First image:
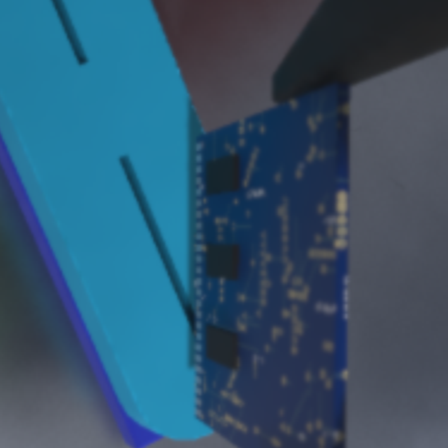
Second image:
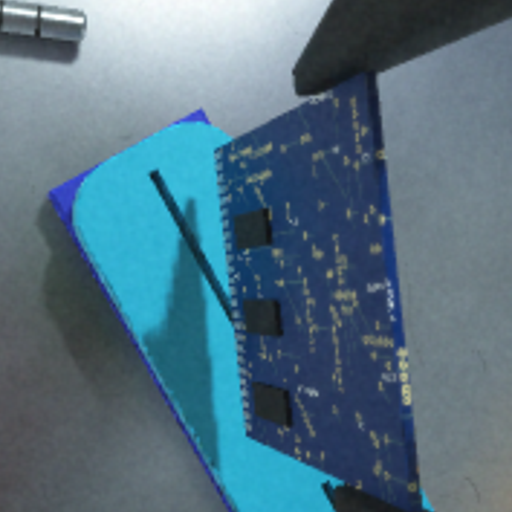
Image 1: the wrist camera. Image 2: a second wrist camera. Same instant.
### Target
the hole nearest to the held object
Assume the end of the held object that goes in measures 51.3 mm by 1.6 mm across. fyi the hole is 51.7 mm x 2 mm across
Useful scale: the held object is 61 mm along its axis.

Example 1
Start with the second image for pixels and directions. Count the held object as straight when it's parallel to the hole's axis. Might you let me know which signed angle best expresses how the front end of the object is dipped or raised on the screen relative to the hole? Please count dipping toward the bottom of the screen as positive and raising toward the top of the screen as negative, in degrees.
+3°

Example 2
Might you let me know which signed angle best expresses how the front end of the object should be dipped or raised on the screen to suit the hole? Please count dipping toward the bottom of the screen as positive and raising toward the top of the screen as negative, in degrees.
-3°

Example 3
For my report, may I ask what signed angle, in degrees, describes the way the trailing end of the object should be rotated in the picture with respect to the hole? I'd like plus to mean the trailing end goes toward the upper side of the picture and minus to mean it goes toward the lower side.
-3°

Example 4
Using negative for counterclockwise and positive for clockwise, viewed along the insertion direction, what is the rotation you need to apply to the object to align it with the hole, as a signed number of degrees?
-23°

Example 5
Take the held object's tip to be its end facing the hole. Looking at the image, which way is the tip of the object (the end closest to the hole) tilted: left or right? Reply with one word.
left
